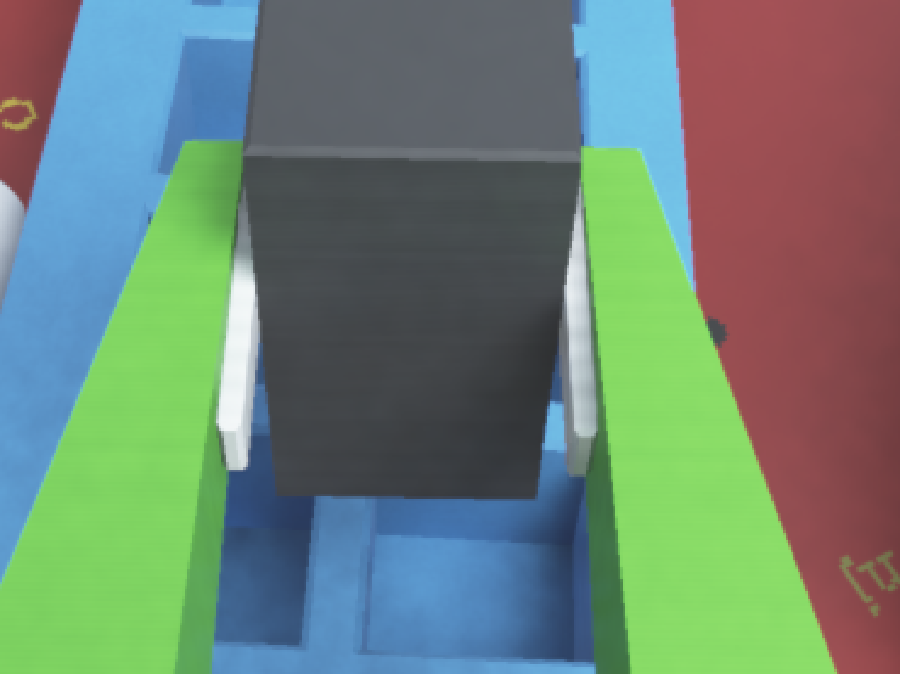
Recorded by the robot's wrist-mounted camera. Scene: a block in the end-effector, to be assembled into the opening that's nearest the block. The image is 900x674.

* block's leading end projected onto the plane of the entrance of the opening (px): x=403, y=525
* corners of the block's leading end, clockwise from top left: x=298, y=290, x=522, y=293, x=529, y=497, x=282, y=493
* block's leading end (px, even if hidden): x=408, y=388

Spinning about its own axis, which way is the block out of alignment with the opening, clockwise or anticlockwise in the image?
It's out anticlockwise.

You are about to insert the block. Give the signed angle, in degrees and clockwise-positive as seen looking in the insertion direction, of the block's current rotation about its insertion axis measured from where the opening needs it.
-2°
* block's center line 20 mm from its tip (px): x=410, y=245

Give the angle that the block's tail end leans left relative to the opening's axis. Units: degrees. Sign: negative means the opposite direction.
1

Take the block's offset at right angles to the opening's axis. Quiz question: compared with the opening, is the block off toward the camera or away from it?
Away from it

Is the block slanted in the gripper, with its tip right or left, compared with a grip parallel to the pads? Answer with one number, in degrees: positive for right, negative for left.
0
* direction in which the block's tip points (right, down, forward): [-0.01, 0.68, 0.74]
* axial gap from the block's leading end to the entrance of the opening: 24 mm
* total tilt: 1 degree
